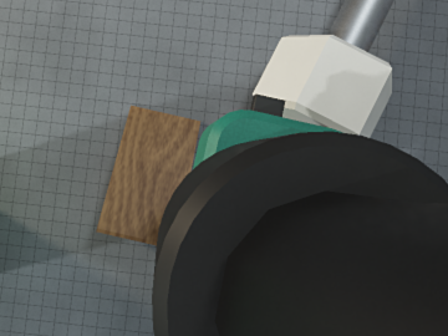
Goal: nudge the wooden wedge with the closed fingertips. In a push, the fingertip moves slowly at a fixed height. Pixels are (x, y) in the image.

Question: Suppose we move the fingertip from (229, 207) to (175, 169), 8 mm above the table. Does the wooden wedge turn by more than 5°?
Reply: Yes.
